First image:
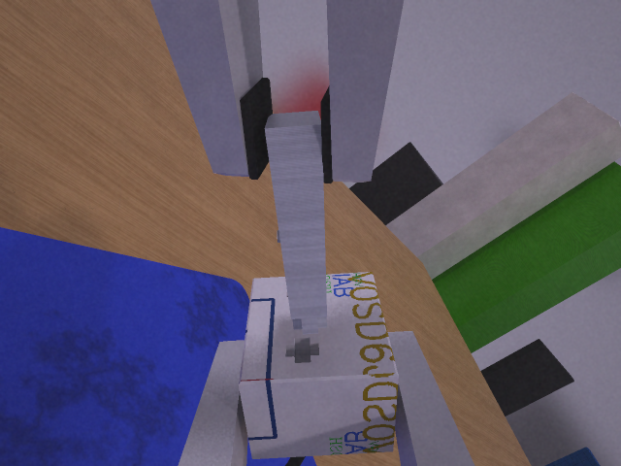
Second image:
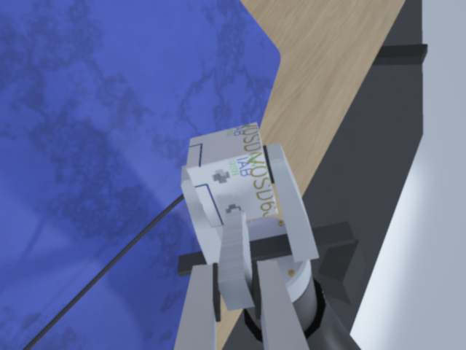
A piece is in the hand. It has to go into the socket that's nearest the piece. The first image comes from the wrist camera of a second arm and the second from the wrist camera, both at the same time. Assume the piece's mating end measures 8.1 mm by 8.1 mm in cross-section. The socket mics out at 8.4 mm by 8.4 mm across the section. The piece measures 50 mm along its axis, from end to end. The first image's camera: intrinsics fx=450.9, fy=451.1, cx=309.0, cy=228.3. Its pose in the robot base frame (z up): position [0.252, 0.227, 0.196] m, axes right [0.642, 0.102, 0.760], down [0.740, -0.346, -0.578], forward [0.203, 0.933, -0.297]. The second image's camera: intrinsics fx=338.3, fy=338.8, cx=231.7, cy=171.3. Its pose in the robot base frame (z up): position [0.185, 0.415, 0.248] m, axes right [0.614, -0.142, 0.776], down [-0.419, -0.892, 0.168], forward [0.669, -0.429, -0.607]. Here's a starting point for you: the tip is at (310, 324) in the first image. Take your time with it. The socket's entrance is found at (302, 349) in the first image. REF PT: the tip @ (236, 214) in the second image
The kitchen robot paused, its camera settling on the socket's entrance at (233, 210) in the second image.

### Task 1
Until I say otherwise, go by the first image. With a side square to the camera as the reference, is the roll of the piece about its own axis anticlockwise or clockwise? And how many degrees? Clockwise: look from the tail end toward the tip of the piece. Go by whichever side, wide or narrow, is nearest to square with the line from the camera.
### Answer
1° clockwise

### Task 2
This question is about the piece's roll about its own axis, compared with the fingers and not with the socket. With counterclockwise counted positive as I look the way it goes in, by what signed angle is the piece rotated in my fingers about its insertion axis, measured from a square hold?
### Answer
13°

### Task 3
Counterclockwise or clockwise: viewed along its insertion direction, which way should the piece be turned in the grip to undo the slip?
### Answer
It should be turned clockwise in the grip.

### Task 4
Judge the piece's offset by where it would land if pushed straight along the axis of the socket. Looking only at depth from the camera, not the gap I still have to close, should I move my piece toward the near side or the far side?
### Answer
Toward the near side.

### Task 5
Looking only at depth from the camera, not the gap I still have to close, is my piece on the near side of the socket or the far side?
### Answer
It's on the far side.

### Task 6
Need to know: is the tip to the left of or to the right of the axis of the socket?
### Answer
Right

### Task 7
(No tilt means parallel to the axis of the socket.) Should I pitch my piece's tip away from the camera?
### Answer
Yes.

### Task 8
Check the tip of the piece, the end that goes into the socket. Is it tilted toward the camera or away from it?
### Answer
Toward the camera
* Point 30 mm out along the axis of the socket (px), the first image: (294, 248)
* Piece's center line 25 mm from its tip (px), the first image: (302, 231)
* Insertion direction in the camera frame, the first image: [0.05, 0.86, 0.51]
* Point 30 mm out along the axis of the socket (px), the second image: (235, 255)
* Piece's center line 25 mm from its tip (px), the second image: (236, 248)
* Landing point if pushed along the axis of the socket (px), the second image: (236, 206)
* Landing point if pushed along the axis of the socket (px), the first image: (311, 342)

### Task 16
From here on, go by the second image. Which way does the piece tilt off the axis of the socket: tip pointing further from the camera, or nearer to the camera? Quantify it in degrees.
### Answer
6° further

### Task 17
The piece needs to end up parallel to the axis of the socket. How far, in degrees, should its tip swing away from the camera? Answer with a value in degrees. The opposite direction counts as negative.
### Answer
-6

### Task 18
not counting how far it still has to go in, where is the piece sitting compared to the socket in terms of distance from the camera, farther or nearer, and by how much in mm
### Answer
nearer, 2.7 mm

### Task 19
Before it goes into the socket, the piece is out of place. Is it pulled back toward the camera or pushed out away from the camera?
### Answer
Pulled back

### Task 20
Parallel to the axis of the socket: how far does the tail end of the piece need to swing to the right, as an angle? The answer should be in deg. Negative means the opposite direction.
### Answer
+2

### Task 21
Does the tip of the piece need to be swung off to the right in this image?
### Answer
No.
